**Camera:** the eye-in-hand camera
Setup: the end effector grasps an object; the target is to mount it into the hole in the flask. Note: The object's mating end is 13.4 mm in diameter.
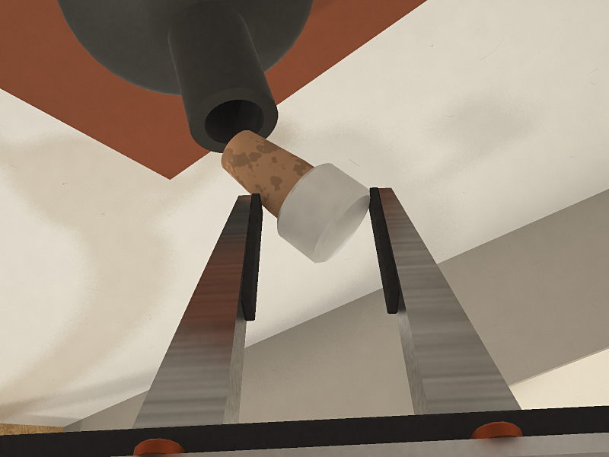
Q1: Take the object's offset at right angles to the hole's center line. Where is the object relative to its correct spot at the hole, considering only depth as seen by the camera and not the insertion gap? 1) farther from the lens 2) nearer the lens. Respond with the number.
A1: 1

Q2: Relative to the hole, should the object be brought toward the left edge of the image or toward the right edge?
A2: It should be brought toward the right edge.

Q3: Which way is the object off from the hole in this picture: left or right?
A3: left

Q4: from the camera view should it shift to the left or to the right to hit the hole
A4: to the right

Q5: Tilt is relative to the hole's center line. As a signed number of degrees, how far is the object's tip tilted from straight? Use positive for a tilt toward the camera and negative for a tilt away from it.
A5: +4.7°

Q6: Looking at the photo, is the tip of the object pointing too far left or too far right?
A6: It's pointing too far left.
